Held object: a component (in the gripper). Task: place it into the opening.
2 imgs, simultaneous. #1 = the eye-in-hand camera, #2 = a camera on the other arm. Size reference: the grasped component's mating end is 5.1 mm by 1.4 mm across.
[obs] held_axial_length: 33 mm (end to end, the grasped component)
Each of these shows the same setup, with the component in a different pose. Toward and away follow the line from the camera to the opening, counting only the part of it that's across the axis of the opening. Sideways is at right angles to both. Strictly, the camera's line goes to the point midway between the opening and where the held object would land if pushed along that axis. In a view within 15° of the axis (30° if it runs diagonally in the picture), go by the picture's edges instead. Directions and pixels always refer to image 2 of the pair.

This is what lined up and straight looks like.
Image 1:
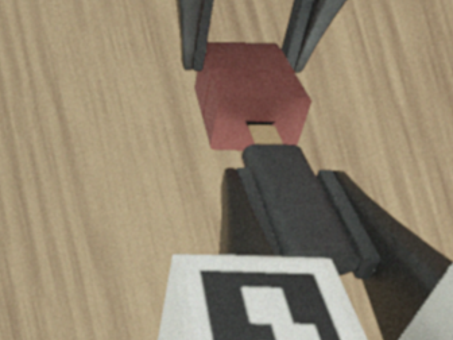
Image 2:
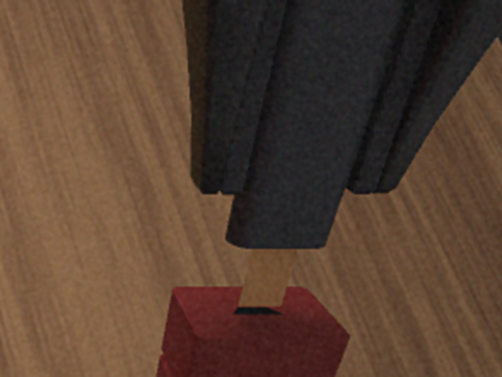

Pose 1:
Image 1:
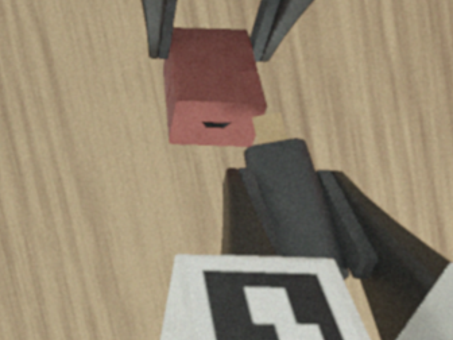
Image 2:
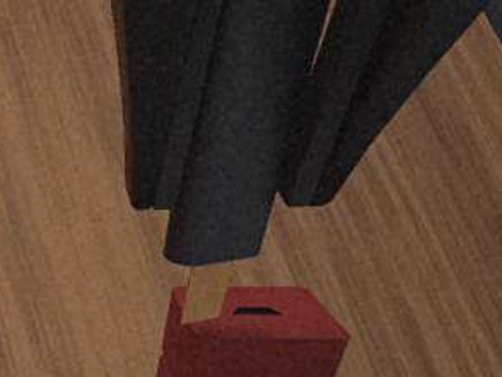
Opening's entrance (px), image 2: x=255, y=310
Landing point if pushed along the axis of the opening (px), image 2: x=194, y=329

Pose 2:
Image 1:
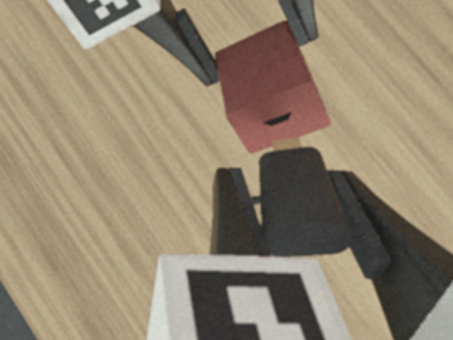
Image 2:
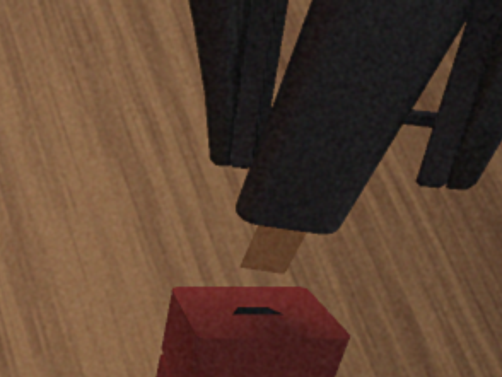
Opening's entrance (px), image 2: x=255, y=310
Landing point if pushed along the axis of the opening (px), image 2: x=251, y=305

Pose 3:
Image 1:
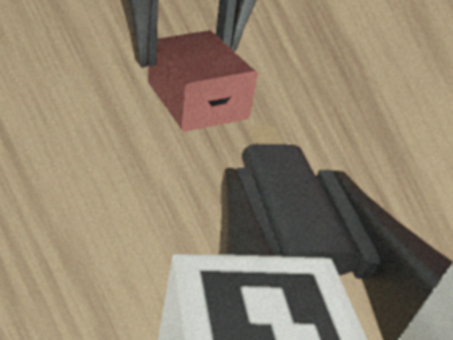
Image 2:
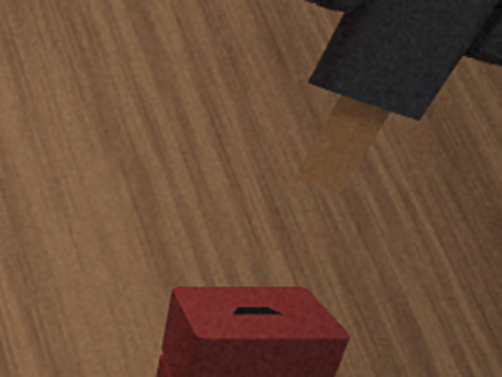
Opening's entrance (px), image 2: x=255, y=310
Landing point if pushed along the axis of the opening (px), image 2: x=271, y=329

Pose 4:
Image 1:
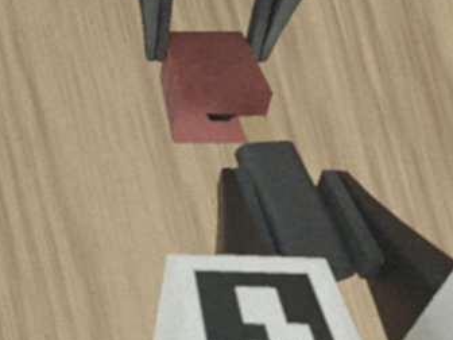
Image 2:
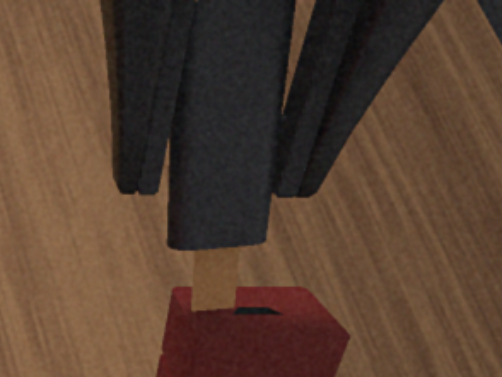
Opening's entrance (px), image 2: x=255, y=310
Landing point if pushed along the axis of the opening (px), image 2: x=209, y=311

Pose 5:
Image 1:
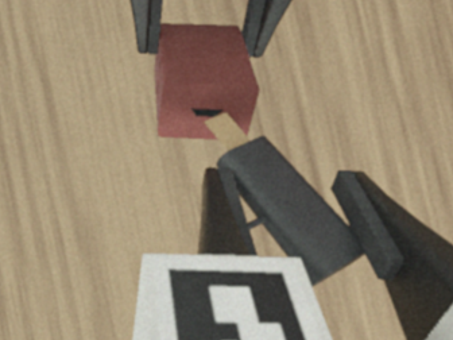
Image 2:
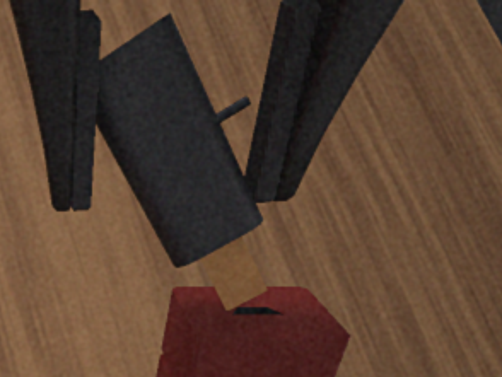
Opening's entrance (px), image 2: x=255, y=310
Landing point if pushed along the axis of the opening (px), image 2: x=242, y=309
